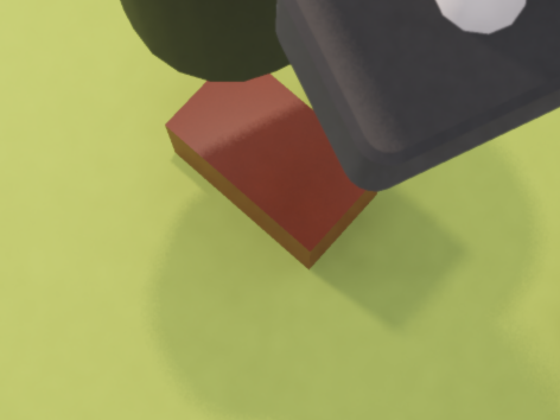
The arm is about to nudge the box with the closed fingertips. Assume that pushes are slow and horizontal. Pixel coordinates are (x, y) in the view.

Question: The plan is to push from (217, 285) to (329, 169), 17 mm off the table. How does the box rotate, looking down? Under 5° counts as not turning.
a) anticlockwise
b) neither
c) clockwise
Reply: a
